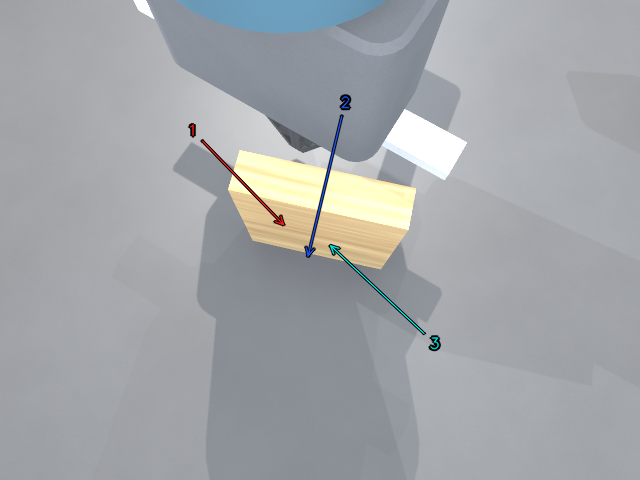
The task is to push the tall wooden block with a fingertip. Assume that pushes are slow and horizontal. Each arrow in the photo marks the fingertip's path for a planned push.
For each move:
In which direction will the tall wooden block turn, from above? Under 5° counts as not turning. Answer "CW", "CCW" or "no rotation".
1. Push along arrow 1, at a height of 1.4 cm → CCW
